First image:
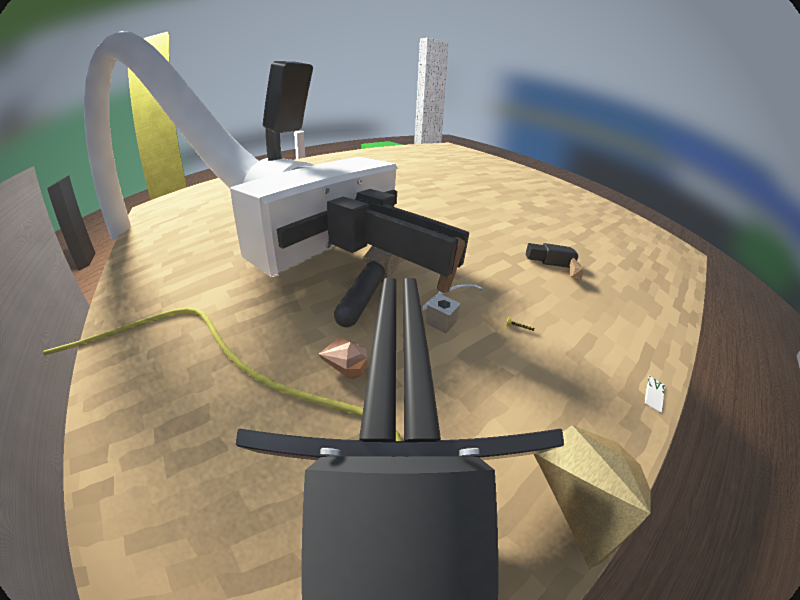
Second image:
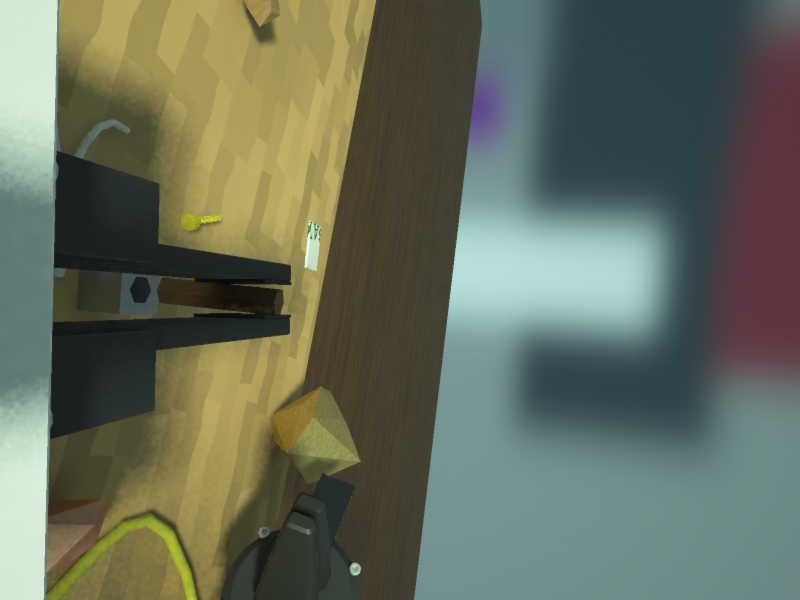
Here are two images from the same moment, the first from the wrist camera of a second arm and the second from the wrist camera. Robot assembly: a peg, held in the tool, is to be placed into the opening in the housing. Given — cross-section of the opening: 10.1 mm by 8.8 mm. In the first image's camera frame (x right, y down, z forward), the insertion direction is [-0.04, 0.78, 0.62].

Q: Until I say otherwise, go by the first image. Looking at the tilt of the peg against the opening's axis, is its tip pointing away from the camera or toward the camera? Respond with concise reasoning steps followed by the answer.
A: Tip at (443, 288)
30 mm back along its center line: (454, 252)
If it were straight, that would be at (448, 249)
The difference has a component of 2.2 px toward the camera
At about 0.78 px/mm, that's 2.2 / 0.78 = 2.8 mm
Its tail end leans asin(2.8 / 30) = 5° that way, so its tip points away from the camera
Answer: away
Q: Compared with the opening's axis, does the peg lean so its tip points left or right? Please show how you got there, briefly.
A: Tip at (443, 288)
30 mm back along its center line: (454, 252)
If it were straight, that would be at (448, 249)
The difference has a component of 6.2 px right
At about 1.63 px/mm, that's 6.2 / 1.63 = 3.8 mm
Its tail end leans asin(3.8 / 30) = 7° that way, so its tip points left
Answer: left
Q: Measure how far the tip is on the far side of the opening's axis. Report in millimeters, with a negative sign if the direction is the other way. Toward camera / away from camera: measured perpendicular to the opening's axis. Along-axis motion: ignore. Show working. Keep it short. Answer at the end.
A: The first image: tip at (443, 288), opening at (444, 304)
The second image: tip at (164, 290), opening at (140, 290)
Let g be the gap along the axis, d the offset away from the first image's camera, and s the offset to the right in the first image
s ≈ -2.5 mm
In the first image it looks 10.3 mm out along the axis: 0.78 g + 0.62 d = 10.3
In the second image it looks 7.0 mm out along the axis: 0.76 g - 0.29 d + 0.58 s = 7.0
Solving: g = 11.8 mm, d = 1.8 mm
Answer: 1.8
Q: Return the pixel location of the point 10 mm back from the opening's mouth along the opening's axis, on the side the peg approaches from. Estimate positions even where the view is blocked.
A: (446, 292)
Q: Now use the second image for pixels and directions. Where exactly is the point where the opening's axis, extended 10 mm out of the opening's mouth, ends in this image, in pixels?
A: (166, 291)
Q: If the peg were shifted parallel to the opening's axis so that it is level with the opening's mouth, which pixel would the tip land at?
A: (134, 288)
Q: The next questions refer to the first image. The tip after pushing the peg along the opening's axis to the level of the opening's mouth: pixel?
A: (441, 302)
